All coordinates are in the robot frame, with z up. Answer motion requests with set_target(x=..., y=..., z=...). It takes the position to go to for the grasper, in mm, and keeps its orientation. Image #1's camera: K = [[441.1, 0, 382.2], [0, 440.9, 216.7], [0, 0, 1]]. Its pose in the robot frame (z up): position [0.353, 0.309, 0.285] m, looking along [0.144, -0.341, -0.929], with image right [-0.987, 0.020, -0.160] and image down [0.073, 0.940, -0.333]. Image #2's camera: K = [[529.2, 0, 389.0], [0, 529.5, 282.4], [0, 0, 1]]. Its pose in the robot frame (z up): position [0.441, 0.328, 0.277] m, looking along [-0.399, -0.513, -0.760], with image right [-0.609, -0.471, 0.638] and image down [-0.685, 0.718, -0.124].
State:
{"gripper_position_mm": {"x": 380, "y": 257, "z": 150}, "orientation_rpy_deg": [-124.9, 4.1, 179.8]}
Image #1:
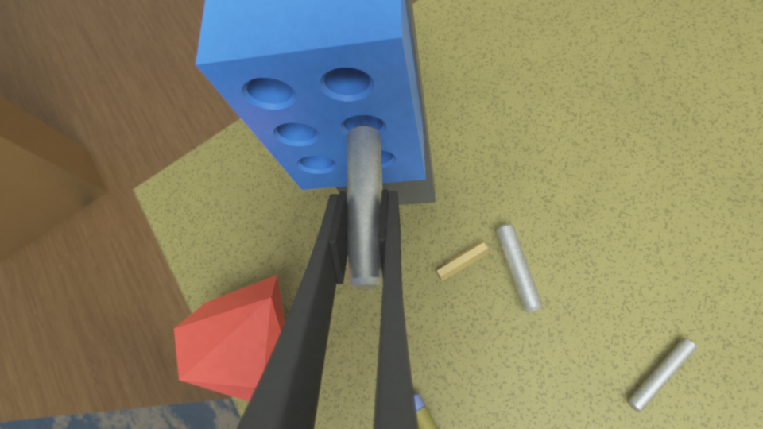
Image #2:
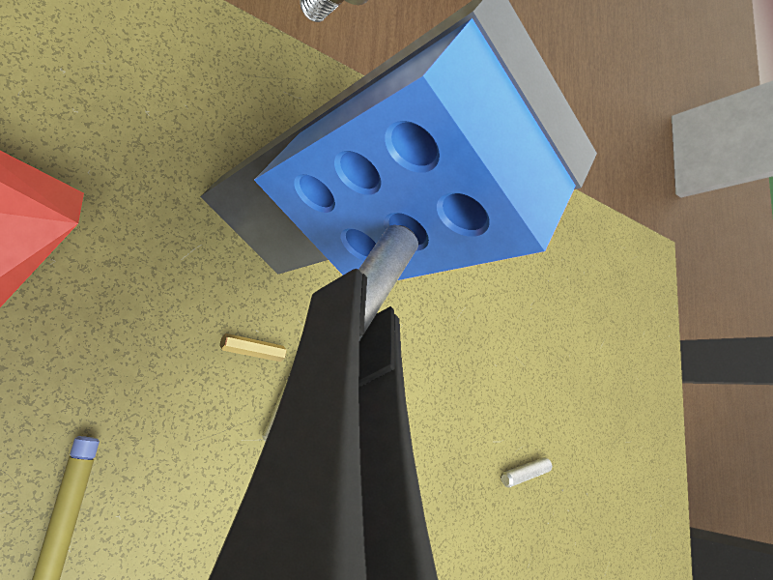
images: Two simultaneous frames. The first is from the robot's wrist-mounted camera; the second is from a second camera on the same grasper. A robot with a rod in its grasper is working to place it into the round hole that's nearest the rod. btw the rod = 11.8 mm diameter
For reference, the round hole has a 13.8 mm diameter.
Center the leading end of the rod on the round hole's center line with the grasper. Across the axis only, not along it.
set_target(x=380, y=257, z=150)
